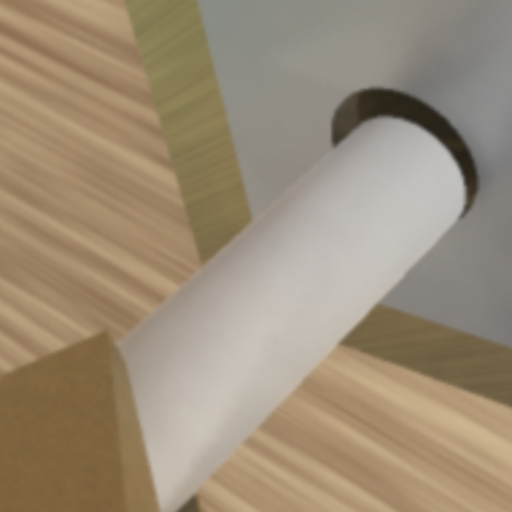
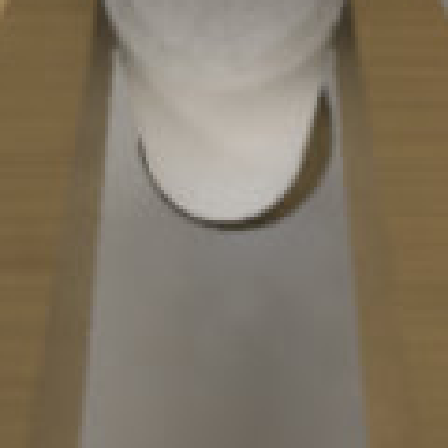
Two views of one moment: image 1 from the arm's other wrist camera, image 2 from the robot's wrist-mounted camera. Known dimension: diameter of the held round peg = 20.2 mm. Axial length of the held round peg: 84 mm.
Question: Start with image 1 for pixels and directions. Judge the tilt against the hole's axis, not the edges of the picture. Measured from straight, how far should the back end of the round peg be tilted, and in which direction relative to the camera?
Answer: 2°, away from the camera

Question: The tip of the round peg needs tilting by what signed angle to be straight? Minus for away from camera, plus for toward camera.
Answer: +2°

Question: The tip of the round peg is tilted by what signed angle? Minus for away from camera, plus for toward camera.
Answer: -2°

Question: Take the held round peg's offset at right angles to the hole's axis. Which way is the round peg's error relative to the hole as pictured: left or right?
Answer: Right

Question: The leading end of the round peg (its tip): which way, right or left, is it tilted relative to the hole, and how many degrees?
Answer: Right, 2°

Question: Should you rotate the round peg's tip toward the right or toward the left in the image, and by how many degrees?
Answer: Toward the left, 2°
